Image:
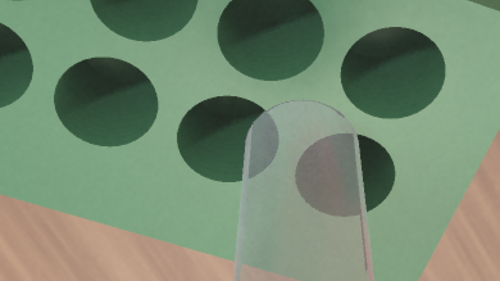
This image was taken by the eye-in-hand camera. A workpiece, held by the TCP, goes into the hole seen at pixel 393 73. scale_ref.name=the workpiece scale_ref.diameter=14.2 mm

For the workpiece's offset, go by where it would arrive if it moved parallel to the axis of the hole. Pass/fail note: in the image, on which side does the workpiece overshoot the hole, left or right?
Left
